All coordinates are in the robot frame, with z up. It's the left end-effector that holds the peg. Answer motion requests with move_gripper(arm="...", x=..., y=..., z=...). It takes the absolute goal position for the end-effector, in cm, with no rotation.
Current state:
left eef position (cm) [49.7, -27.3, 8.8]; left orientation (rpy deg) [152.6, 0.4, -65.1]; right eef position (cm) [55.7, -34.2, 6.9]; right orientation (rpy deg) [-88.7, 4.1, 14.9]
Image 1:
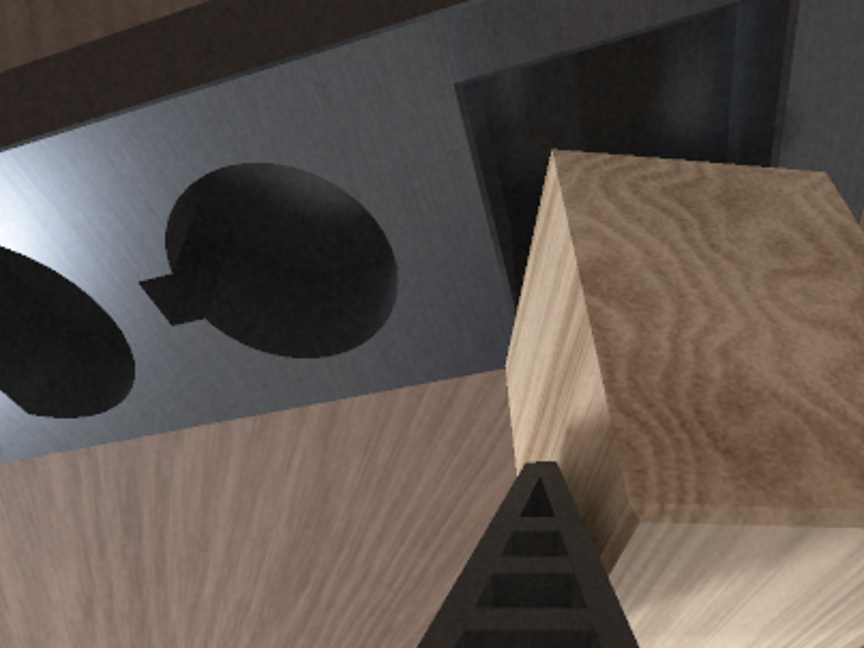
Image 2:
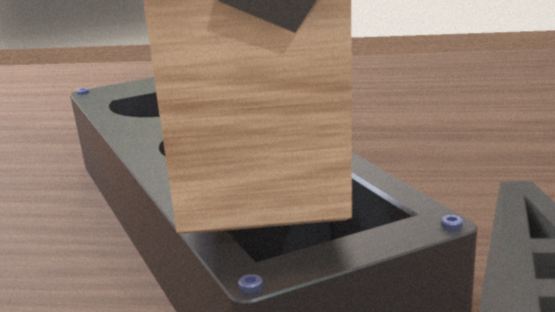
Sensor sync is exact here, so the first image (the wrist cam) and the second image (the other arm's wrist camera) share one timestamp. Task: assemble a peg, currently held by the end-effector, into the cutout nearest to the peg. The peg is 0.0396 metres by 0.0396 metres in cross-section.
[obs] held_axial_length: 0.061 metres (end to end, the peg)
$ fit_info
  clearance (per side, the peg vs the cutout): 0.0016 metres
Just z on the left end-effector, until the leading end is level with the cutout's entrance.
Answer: move_gripper(arm="left", x=49.7, y=-27.3, z=8.1)
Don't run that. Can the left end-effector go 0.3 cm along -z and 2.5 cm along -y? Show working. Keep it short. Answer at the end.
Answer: Now at [49.7, -27.3, 8.8]
Move by [0.0, -2.5, -0.3]
x: 49.7 + 0.0 = 49.7
y: -27.3 - 2.5 = -29.8
z: 8.8 - 0.3 = 8.5
Answer: move_gripper(arm="left", x=49.7, y=-29.8, z=8.5)
